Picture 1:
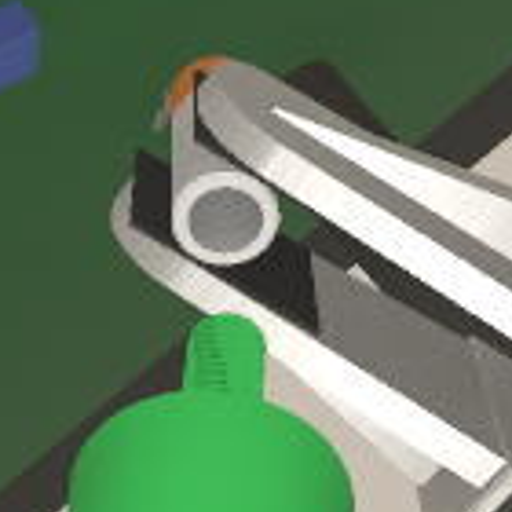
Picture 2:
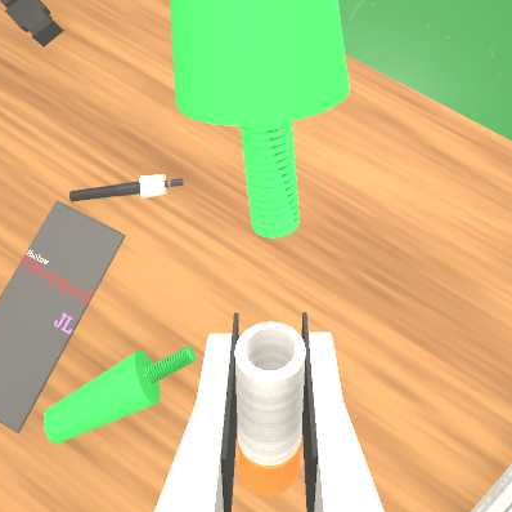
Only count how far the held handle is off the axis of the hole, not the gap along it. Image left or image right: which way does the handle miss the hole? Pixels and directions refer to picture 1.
Image left
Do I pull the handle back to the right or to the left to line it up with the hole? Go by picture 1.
right
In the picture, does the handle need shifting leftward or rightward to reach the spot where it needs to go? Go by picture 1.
It needs shifting rightward.
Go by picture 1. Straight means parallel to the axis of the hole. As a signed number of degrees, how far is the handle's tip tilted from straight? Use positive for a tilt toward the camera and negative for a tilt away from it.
+2°
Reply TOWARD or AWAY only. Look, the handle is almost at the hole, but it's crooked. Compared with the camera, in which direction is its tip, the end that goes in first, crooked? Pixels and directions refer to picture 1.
TOWARD
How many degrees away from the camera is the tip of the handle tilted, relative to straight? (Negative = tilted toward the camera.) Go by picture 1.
-2°
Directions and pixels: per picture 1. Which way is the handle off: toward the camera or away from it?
Toward the camera, 1 mm.
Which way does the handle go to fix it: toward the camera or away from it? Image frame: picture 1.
Away from the camera, 1 mm.
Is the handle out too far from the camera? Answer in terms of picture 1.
No
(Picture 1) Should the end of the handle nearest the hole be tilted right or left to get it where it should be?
left
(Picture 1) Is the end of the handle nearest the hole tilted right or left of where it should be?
right
